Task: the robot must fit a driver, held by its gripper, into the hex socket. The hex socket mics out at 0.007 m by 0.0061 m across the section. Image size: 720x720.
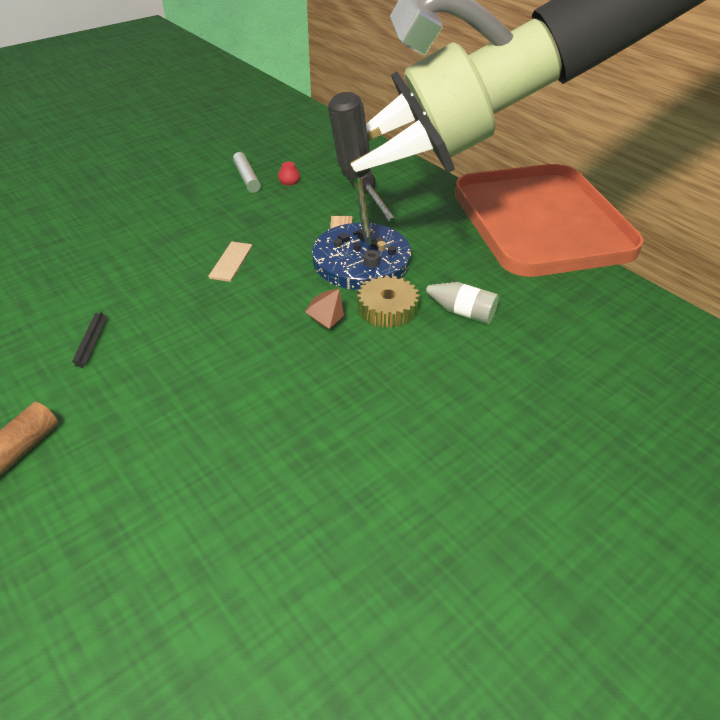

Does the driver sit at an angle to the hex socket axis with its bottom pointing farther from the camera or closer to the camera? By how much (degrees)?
Farther, 6.6 deg
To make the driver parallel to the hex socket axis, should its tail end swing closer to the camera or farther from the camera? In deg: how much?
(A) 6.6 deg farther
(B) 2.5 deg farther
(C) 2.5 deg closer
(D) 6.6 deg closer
A
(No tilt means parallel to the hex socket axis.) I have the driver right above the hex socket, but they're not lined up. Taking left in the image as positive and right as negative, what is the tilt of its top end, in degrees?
8.2°
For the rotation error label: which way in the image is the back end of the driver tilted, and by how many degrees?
Left, 8.2°
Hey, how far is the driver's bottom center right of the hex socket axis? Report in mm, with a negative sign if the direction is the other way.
-3.3
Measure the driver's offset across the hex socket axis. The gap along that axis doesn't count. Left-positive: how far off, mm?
3.3 mm
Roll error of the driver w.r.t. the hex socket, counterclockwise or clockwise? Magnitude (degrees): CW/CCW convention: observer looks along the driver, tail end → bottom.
Unclear from this view: probably between 65.0 deg clockwise and 12.0 deg clockwise. A closer look or another angle would help.
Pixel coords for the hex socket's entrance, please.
x=371, y=254
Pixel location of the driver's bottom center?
x=368, y=243
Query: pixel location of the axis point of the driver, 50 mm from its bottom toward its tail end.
x=360, y=196
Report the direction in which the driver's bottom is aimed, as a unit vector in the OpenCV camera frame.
[0.14, 0.63, 0.76]
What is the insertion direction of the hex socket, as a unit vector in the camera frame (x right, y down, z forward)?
[-0.01, 0.72, 0.69]
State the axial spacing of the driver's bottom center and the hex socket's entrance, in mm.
9.4 mm
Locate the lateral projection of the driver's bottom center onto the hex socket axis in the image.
x=372, y=245
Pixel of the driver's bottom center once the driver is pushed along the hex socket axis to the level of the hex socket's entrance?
x=368, y=252
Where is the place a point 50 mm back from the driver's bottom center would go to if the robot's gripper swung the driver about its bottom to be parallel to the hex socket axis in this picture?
x=369, y=191
